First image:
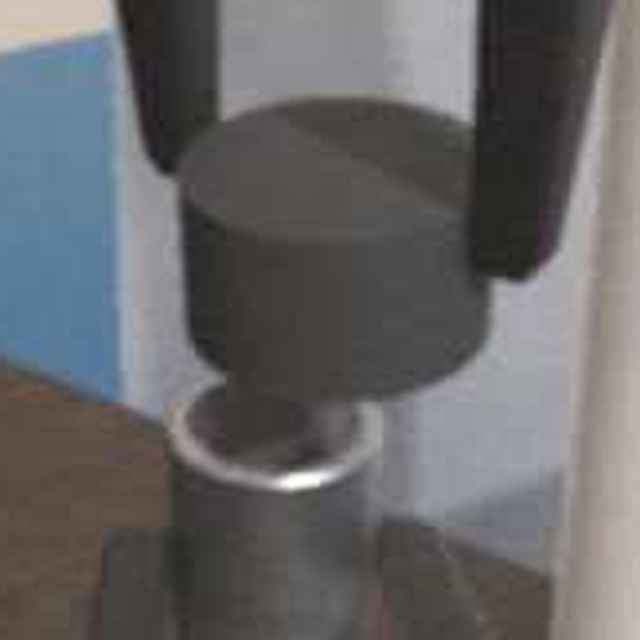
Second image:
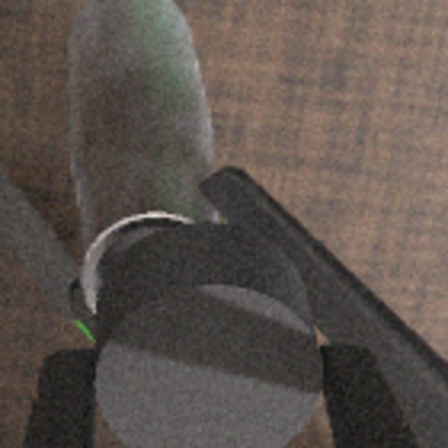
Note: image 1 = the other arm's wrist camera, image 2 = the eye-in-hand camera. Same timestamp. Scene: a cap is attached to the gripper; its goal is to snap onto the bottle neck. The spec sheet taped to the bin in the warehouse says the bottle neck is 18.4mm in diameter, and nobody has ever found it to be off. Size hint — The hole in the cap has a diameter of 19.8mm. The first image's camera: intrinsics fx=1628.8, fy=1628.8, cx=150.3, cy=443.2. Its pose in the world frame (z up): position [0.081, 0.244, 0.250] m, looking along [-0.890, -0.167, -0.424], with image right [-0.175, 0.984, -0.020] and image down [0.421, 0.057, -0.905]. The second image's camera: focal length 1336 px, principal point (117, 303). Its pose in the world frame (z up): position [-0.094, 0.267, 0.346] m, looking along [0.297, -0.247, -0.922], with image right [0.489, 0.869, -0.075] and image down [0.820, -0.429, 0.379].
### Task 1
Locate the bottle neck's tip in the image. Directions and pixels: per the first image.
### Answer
(274, 419)

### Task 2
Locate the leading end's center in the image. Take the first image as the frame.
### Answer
(336, 320)

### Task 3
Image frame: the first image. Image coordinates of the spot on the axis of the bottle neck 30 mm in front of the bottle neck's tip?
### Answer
(282, 84)

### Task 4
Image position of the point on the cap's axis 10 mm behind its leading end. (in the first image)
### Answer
(337, 209)

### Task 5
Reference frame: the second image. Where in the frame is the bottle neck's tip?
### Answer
(154, 281)

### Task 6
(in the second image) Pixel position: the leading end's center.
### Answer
(200, 312)

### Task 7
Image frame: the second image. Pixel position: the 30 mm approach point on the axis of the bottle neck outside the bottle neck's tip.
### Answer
(169, 420)

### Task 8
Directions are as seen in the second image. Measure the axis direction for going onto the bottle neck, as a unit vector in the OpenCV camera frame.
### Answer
[-0.03, -0.49, 0.87]

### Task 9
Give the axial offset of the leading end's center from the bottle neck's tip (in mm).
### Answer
11

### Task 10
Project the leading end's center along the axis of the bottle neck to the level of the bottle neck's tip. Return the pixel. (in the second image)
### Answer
(193, 269)

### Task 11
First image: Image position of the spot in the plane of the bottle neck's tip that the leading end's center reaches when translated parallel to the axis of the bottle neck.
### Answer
(331, 430)

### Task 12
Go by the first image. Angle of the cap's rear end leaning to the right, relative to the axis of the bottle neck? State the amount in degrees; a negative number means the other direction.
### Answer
-2

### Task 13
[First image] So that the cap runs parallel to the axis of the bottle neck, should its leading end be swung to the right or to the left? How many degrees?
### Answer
2° left

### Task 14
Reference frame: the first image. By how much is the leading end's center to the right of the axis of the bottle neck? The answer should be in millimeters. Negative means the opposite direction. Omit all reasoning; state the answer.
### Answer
5

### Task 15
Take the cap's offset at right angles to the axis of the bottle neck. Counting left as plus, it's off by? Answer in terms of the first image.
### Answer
-5 mm

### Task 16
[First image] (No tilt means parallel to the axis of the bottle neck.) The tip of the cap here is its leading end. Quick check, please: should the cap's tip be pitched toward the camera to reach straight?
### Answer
Yes

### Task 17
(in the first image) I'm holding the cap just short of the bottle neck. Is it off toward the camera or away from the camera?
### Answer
It's off toward the camera.

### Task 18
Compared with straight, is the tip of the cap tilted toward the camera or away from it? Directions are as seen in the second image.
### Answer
The tip is tilted 2° toward the camera.

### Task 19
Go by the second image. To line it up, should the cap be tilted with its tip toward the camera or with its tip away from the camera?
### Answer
Tilt it 2° with its tip away from the camera.

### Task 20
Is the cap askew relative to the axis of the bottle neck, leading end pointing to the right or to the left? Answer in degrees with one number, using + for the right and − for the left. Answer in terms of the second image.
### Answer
1

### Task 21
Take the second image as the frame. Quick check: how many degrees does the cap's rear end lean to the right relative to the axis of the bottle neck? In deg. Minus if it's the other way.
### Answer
-1
